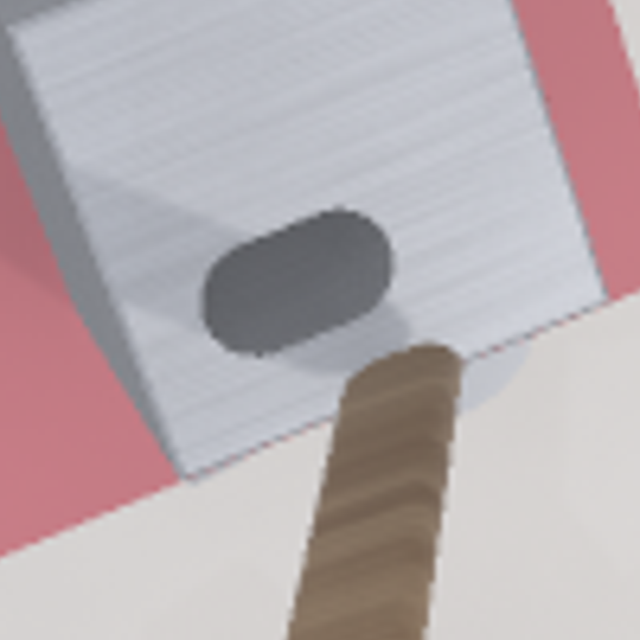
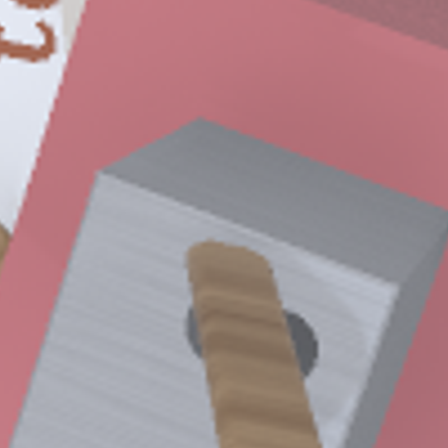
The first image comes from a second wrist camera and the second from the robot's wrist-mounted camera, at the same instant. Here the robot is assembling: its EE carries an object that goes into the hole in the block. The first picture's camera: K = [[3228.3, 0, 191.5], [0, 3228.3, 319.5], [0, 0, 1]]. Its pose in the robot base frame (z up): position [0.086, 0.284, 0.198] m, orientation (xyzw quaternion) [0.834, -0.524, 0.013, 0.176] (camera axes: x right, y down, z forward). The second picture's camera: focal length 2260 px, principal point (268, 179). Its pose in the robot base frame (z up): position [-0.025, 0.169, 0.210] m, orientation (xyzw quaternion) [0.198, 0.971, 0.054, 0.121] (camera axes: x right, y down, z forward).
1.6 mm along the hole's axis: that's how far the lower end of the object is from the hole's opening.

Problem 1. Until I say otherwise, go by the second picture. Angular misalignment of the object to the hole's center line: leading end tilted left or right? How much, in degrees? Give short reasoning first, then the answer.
Leading end at (225, 251)
50 mm back along its center line: (266, 428)
If it were straight, that would be at (101, 350)
The difference has a component of 156.8 px right
At about 10.39 px/mm, that's 156.8 / 10.39 = 15.1 mm
Its back end leans asin(15.1 / 50) = 18° that way, so its leading end points left
Final answer: 18 deg left
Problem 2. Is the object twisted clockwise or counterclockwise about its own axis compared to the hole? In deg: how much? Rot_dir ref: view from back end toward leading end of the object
4 deg counterclockwise
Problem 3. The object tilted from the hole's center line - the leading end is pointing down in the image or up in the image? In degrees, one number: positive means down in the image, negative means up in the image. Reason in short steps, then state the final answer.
Leading end at (225, 251)
50 mm back along its center line: (266, 428)
If it were straight, that would be at (101, 350)
The difference has a component of 77.4 px down in the image
At about 10.42 px/mm, that's 77.4 / 10.42 = 7.4 mm
Its back end leans asin(7.4 / 50) = 9° that way, so its leading end points up in the image
Final answer: -9
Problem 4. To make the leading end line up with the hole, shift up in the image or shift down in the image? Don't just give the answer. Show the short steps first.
Leading end at (225, 251), hole at (251, 338)
Gap along the axis ≈ 1.6 mm
Pushed straight in, it lands at (229, 249)
Its miss has a component of 88.4 px up in the image
Scale that way ≈ 8.48 px/mm
Offset = 88.4 / 8.48 = 10.4 mm
Final answer: Down
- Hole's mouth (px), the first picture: (297, 283)
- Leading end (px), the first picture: (406, 361)
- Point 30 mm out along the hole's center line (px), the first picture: (398, 398)
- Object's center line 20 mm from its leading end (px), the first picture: (387, 459)
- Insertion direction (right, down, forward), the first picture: [-0.21, -0.28, 0.94]
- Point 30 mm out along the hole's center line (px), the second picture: (187, 403)
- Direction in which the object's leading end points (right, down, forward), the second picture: [-0.09, -0.30, 0.95]
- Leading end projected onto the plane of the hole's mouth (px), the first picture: (400, 355)
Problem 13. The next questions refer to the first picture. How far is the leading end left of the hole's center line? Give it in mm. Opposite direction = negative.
-8.5
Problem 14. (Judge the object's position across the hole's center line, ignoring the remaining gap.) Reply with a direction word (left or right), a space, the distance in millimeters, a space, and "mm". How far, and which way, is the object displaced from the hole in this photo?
right 8.5 mm
